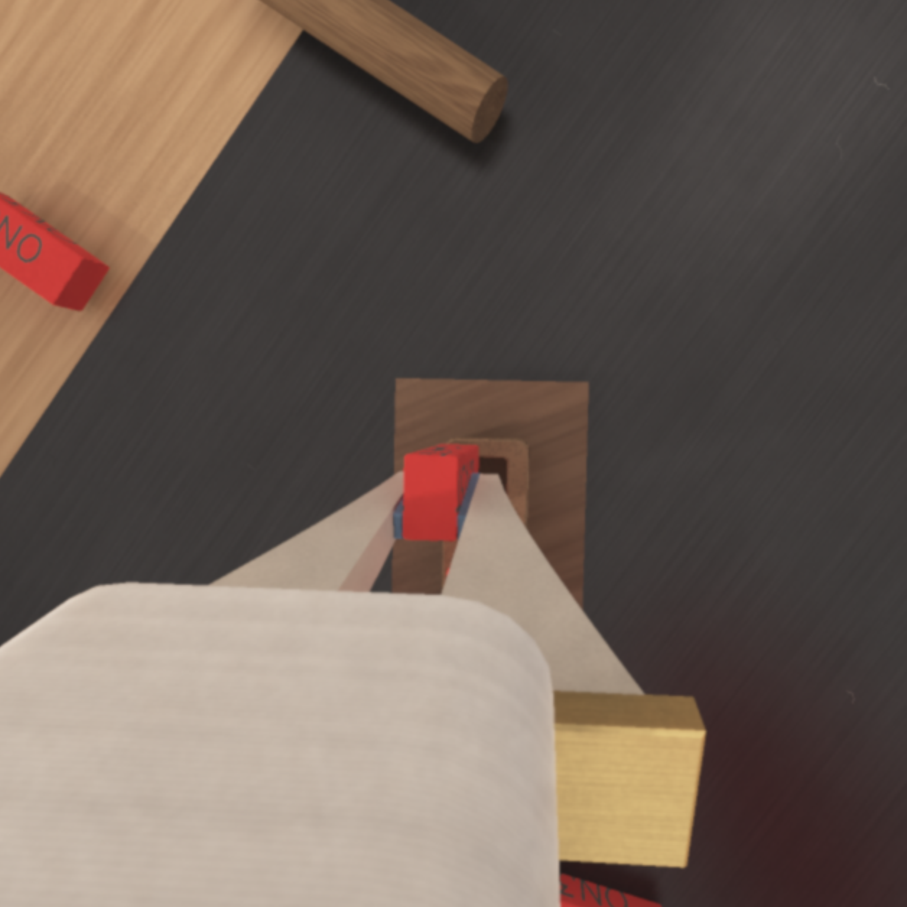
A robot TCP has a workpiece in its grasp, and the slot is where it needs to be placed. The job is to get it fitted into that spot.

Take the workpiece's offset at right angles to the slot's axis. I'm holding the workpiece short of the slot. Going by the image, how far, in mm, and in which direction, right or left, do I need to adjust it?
8.5 mm, right
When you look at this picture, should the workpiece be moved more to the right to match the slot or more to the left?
right
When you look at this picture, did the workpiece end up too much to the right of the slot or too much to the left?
left
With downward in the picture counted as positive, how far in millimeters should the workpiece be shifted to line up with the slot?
+4.6 mm
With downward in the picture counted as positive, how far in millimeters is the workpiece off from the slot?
-4.6 mm
